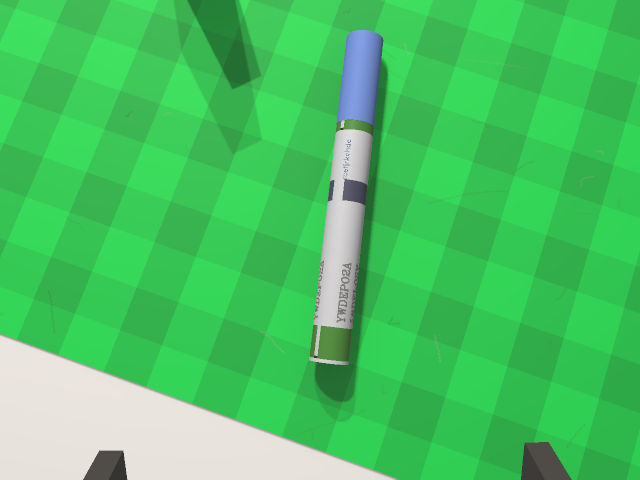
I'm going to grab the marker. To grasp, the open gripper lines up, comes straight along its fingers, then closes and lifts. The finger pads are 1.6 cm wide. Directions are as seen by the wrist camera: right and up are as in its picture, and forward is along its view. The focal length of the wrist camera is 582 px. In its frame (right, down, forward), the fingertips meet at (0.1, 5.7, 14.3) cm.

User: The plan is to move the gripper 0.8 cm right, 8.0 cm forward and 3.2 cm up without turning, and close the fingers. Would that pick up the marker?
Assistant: No

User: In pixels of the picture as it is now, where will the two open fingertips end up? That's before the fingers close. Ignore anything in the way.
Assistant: (217, 307) and (468, 302)

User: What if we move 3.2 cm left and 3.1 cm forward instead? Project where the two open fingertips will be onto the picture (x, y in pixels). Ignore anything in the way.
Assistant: (57, 433) and (377, 426)

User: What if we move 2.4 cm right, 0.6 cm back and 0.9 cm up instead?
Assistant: (221, 446) and (630, 438)

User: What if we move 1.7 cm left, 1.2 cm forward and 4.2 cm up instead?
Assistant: (79, 299) and (439, 292)
